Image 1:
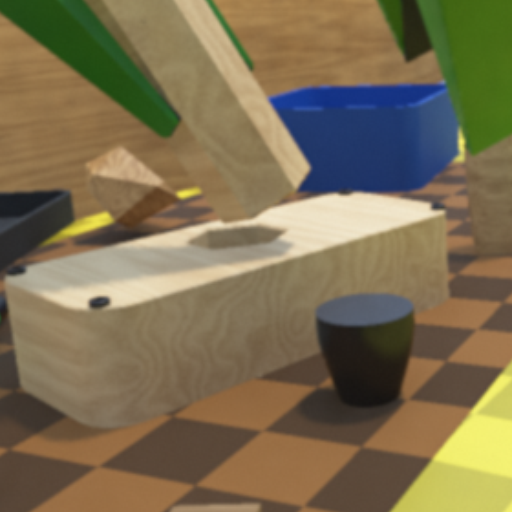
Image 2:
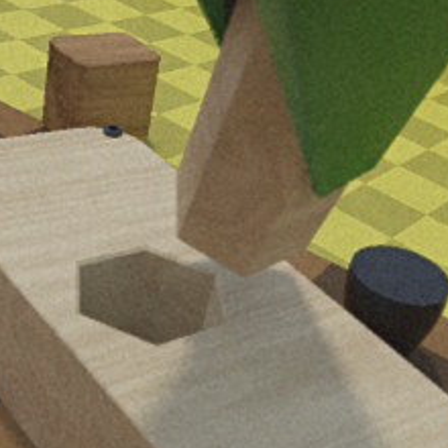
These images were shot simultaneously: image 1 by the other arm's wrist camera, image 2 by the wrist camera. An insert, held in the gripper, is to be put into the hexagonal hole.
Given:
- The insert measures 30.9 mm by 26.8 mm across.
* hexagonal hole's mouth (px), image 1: (236, 235)
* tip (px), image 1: (267, 196)
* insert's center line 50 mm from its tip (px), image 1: (172, 51)
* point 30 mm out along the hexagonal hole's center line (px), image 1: (227, 142)
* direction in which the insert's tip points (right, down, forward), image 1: [0.47, 0.81, 0.35]
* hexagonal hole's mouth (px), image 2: (150, 291)
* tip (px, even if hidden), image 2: (240, 213)
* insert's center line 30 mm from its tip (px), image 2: (282, 128)
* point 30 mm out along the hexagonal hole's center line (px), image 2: (174, 160)
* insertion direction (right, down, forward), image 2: [-0.21, 0.83, 0.52]
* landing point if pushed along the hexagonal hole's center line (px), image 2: (226, 272)
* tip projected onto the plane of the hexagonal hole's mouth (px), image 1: (272, 244)
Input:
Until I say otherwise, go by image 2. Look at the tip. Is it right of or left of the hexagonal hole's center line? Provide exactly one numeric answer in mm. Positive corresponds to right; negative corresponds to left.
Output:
14.5
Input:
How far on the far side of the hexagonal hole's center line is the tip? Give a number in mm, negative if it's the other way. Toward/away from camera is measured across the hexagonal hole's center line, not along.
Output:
12.5
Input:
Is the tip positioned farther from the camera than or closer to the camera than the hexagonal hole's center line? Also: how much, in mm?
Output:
farther, 12.5 mm
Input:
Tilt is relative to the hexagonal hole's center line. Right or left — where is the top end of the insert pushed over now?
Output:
It is pushed over to the right.
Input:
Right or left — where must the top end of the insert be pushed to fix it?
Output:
It must be pushed to the left.
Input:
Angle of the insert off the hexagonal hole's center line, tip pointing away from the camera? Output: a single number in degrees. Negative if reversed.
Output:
27
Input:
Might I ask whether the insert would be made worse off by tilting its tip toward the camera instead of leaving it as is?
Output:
No
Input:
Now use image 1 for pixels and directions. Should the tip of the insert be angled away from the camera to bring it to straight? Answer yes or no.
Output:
no
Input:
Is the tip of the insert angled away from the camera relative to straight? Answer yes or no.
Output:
yes
